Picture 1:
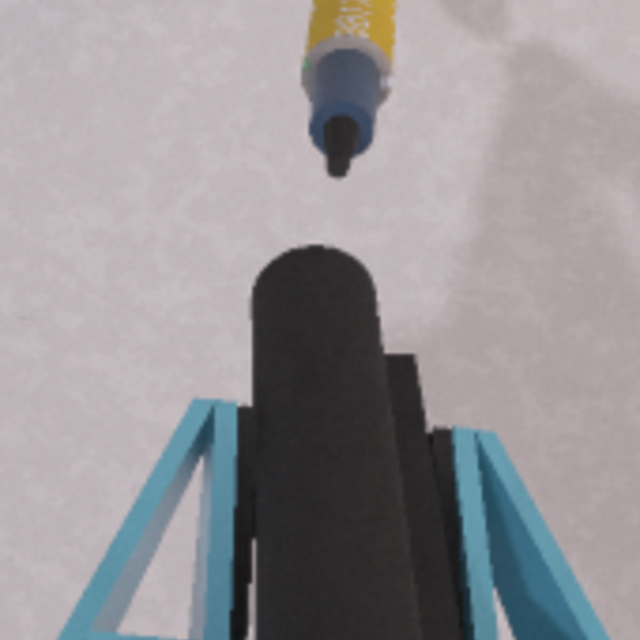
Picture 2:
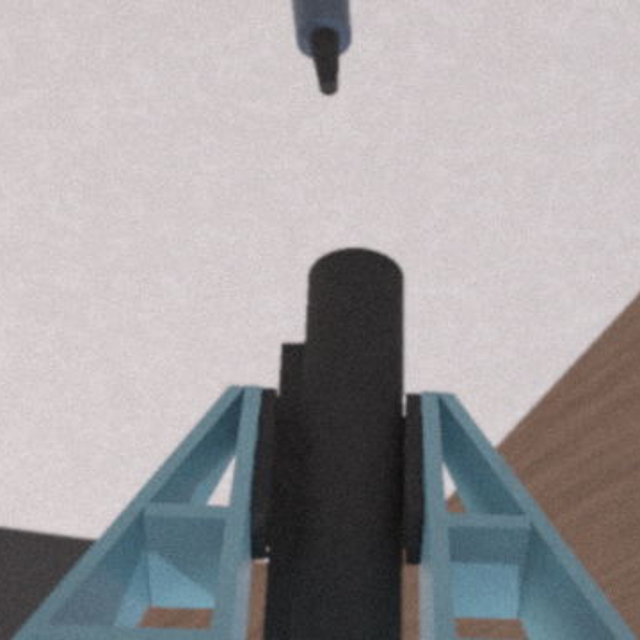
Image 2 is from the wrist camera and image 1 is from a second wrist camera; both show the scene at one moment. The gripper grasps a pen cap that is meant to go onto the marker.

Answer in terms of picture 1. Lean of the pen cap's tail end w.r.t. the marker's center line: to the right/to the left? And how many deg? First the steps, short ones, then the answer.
Leading end at (313, 296)
30 mm back along its center line: (331, 543)
If it were straight, that would be at (286, 536)
The difference has a component of 45.4 px to the right
At about 14.85 px/mm, that's 45.4 / 14.85 = 3.1 mm
Its tail end leans asin(3.1 / 30) = 6° that way, so its leading end points to the left
Final answer: 6° right

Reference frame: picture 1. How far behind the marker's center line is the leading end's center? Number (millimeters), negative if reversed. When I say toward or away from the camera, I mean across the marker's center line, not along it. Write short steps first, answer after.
Picture 1: leading end at (313, 296), marker at (337, 168)
Picture 2: leading end at (356, 277), marker at (329, 88)
Let g be the gap along the axis, d the offset away from picture 1's camera, and s the offset to the right in picture 1
s ≈ -0.9 mm
In picture 1 it looks 10.8 mm out along the axis: 0.47 g + 0.88 d + 0.01 s = 10.8
In picture 2 it looks 19.9 mm out along the axis: 0.69 g - 0.73 d = 19.9
Solving: g = 26.7 mm, d = -2.0 mm
Final answer: -2.0

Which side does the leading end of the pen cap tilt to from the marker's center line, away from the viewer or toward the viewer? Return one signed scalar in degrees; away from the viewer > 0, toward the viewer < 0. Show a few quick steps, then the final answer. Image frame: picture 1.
If it were straight, the pen cap would be seen about 32° from end-on
It's seen about 33° from end-on
Its tail end leans 33 - 32 = 1° away from the viewer, so its leading end points toward the viewer
Final answer: -1
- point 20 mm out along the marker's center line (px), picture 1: (326, 275)
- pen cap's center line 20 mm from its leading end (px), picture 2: (351, 431)
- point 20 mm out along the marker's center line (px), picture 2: (341, 217)
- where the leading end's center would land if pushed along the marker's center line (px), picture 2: (337, 100)
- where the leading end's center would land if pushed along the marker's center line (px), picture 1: (330, 150)

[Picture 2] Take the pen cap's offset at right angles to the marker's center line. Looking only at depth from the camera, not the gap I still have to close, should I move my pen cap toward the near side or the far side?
Toward the near side.

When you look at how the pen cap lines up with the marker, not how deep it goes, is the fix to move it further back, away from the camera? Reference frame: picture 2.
No
